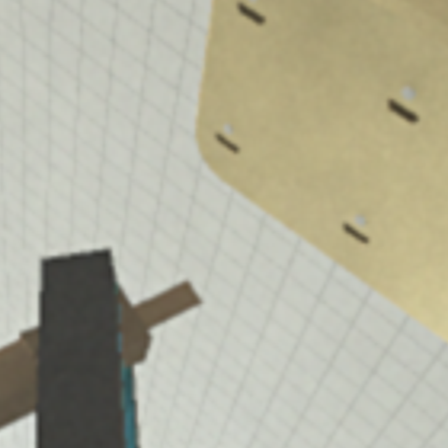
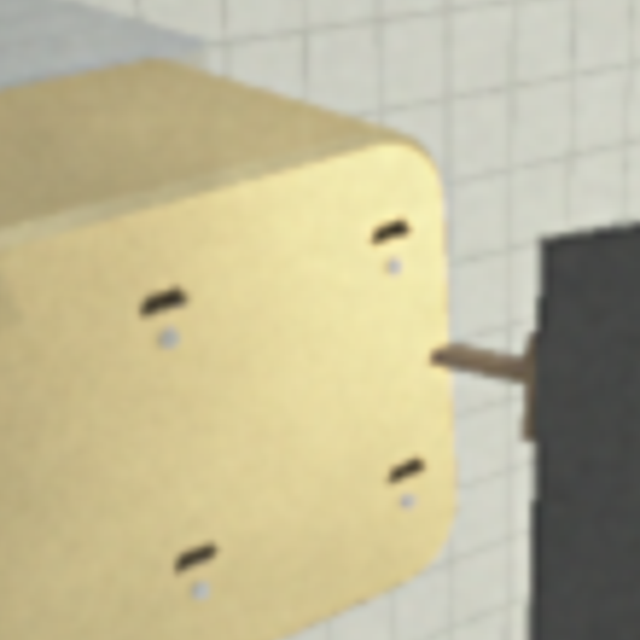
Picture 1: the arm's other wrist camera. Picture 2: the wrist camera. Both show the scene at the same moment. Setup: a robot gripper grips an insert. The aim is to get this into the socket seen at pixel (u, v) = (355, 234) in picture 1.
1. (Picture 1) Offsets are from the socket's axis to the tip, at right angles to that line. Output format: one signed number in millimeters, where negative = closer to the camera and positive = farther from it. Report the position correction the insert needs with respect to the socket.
-3
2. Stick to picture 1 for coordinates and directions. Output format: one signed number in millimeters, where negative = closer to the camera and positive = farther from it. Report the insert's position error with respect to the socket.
3
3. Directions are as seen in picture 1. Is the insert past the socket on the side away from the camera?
Yes
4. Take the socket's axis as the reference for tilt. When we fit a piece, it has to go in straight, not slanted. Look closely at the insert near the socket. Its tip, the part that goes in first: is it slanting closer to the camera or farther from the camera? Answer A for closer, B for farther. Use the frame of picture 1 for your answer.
A
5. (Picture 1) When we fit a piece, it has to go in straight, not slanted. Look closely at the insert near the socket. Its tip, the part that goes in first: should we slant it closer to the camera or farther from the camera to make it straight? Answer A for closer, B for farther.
B
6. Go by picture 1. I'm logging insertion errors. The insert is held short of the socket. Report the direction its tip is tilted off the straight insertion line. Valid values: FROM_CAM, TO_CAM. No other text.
TO_CAM
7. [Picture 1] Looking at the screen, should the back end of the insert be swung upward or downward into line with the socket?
downward
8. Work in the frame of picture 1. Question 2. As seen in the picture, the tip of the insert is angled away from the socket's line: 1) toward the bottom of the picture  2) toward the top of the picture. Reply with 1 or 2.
1
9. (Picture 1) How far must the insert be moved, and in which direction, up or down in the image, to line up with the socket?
11 mm down
